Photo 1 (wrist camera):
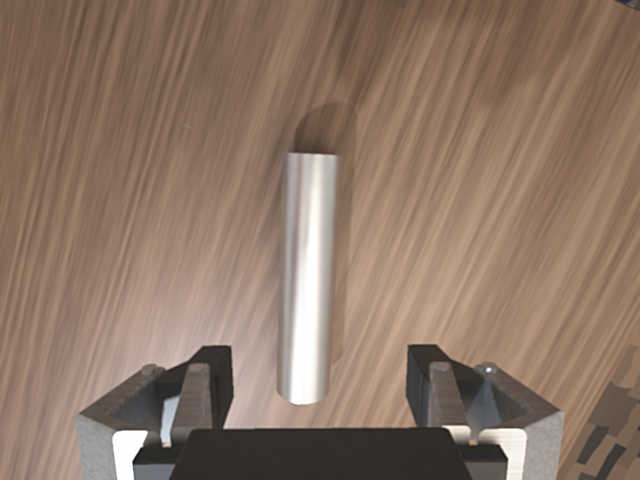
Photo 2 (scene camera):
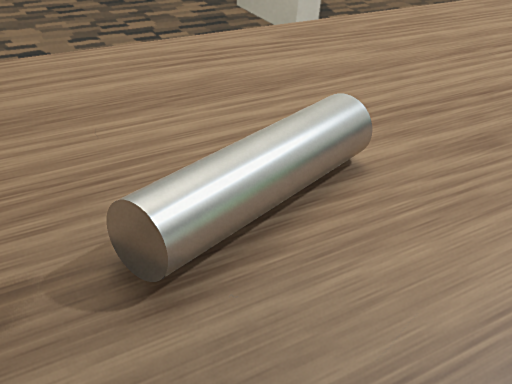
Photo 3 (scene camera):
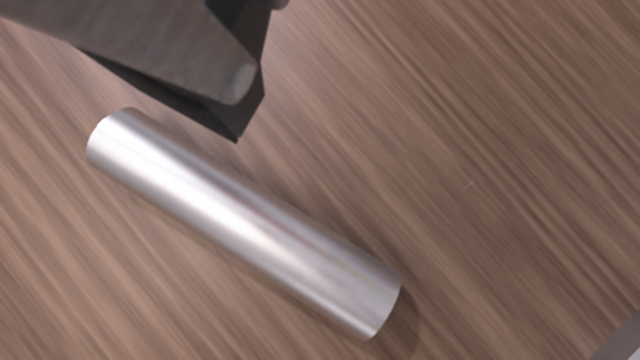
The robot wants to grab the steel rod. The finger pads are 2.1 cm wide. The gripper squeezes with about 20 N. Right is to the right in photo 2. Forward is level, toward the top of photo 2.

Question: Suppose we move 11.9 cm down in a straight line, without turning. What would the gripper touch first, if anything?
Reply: Nothing
